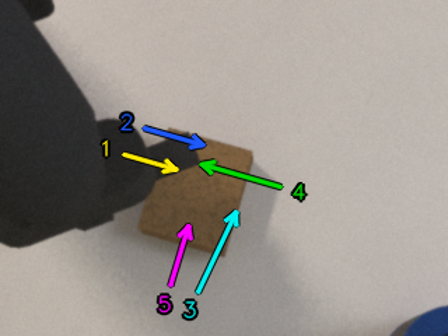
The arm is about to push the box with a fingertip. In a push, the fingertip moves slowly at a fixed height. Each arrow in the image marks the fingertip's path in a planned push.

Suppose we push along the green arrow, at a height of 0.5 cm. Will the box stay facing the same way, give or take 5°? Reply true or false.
false
